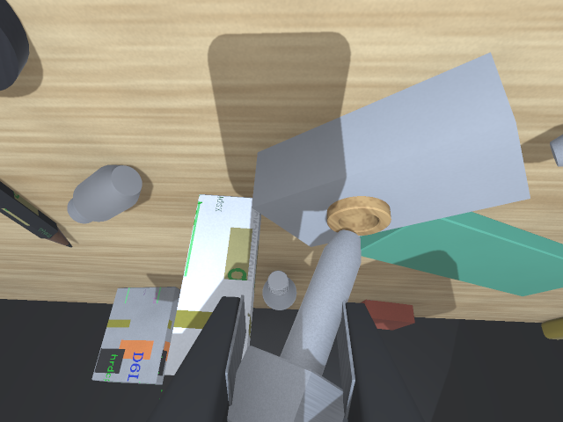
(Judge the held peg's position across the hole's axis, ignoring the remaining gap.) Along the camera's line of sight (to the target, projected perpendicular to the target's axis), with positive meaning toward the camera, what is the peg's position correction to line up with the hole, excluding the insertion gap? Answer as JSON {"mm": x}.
{"mm": 3.9}
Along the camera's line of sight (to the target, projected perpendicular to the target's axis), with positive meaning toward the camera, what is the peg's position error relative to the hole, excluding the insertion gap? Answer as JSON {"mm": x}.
{"mm": -3.9}
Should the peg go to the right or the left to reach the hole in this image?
The right
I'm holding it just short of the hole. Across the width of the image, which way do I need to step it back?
To the right.
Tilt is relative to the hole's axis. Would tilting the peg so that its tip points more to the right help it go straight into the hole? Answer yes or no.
no
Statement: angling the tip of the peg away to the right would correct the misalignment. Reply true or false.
false
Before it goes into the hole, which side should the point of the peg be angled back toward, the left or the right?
It should be angled back toward the left.
